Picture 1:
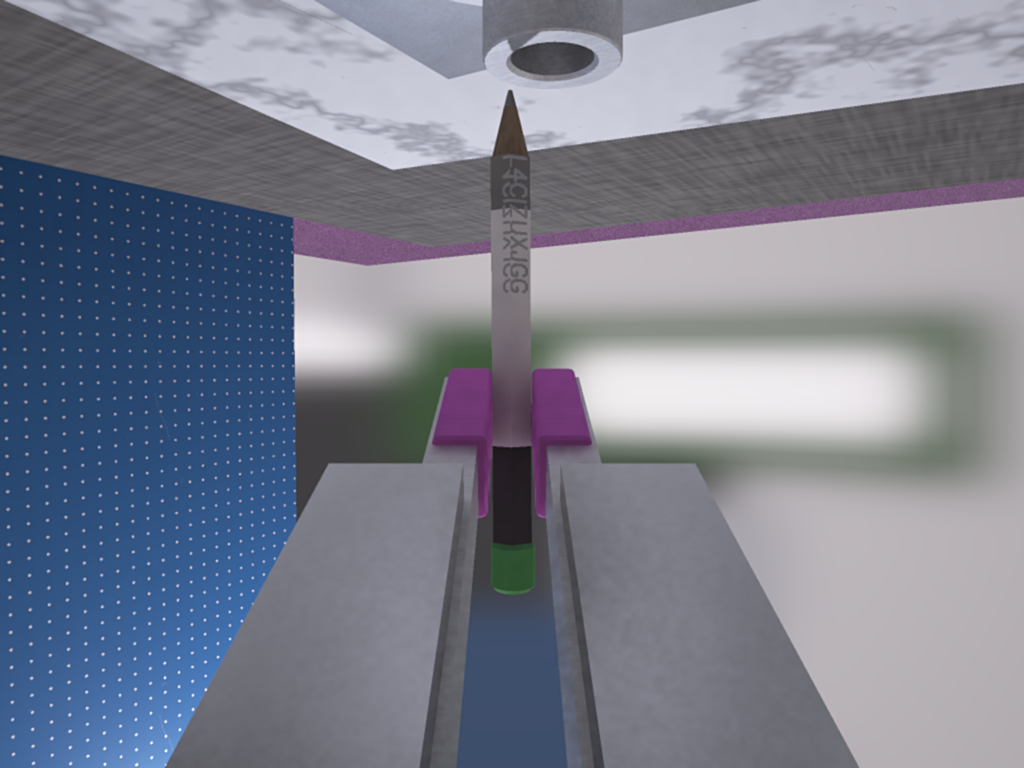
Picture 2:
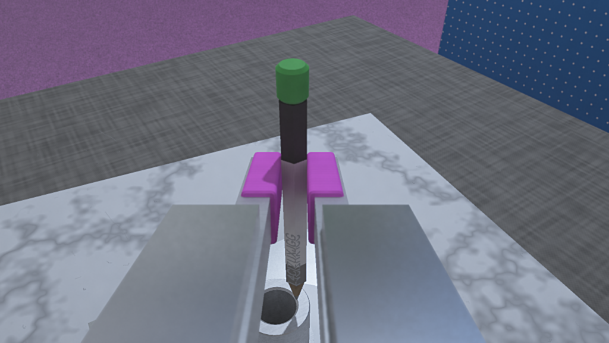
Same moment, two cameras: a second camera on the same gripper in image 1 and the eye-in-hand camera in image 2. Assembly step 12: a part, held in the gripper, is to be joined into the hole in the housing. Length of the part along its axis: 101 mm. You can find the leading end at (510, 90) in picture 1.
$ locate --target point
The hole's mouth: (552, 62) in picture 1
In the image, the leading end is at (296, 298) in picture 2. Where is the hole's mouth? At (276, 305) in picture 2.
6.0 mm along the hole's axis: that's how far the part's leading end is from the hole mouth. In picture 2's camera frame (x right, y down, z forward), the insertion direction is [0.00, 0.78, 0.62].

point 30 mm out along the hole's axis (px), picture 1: (552, 211)
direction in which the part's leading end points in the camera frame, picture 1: [-0.01, -1.00, -0.03]
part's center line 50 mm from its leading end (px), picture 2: (294, 207)
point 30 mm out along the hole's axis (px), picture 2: (273, 256)
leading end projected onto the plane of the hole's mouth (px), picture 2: (296, 307)
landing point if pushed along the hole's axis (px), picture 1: (510, 60)

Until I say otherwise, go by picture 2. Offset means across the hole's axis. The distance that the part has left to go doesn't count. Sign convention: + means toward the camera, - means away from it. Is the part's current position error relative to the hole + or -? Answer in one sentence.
The error is +.

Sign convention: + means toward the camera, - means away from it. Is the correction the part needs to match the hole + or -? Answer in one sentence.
The correction is -.

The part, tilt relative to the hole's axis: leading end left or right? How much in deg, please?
0°

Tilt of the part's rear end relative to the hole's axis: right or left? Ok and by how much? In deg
0°

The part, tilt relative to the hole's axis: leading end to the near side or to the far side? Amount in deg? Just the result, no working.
0°
